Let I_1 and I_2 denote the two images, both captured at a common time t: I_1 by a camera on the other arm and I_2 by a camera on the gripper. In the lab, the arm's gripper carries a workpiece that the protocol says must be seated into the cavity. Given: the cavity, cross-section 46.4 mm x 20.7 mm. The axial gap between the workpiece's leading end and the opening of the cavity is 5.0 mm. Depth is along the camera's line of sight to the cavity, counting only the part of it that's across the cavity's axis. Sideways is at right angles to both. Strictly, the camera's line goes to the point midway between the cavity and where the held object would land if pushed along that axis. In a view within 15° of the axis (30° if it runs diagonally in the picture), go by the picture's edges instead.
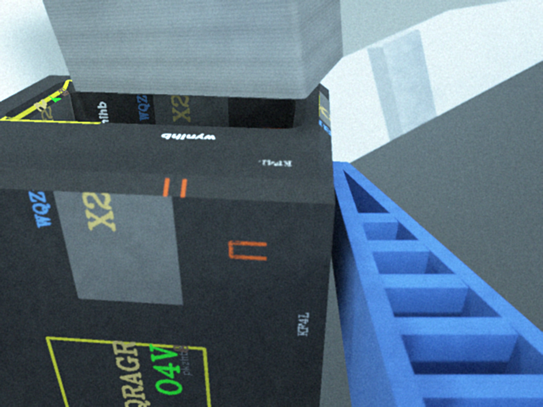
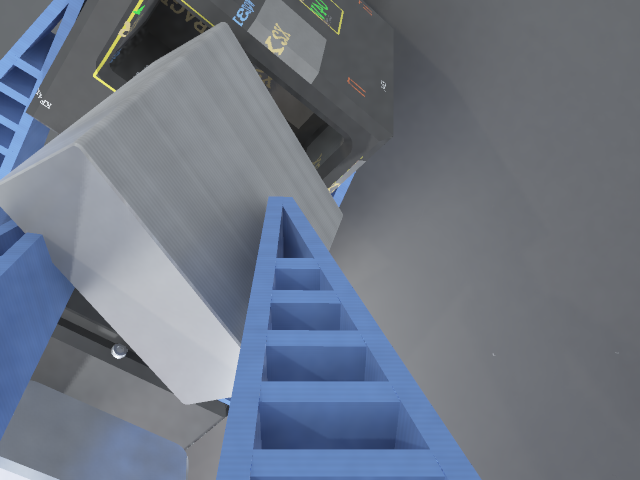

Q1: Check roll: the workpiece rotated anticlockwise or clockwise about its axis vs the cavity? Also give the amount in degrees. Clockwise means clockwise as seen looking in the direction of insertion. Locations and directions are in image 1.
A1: clockwise, 19°

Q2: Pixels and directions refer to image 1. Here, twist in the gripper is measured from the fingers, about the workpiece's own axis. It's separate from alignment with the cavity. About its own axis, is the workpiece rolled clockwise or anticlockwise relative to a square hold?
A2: anticlockwise

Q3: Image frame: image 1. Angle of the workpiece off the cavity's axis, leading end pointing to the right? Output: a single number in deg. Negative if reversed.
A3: 9

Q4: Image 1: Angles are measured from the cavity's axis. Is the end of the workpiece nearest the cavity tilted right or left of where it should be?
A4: right

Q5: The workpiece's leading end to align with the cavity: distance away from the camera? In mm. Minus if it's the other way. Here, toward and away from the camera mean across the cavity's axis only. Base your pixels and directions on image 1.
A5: 2

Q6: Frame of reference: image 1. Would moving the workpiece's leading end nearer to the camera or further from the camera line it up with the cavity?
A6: further

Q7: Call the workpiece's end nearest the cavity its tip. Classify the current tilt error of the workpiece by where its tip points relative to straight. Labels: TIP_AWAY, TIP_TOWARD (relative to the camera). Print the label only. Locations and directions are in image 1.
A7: TIP_AWAY
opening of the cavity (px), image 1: [167, 101]
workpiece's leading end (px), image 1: [205, 75]
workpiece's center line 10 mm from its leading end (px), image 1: [193, 16]
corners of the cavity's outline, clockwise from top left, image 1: [14, 115], [69, 82], [297, 88], [291, 125]
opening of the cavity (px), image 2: [227, 108]
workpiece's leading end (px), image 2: [251, 143]
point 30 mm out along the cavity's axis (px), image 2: [187, 192]
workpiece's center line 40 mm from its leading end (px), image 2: [159, 269]
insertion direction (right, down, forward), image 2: [0.10, -0.63, 0.77]
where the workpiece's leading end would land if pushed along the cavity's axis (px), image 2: [256, 131]
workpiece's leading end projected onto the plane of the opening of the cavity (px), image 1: [207, 102]

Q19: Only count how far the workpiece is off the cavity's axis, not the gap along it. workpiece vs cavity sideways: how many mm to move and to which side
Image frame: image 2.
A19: 7 mm, left

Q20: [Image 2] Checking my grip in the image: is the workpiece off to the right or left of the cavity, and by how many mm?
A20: Right, 7 mm
